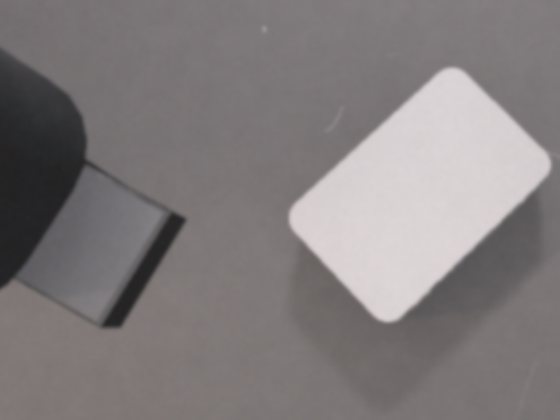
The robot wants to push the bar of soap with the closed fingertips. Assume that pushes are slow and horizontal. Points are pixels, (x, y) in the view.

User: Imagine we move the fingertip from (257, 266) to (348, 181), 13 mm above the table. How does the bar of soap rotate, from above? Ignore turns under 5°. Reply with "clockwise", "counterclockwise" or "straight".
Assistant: clockwise
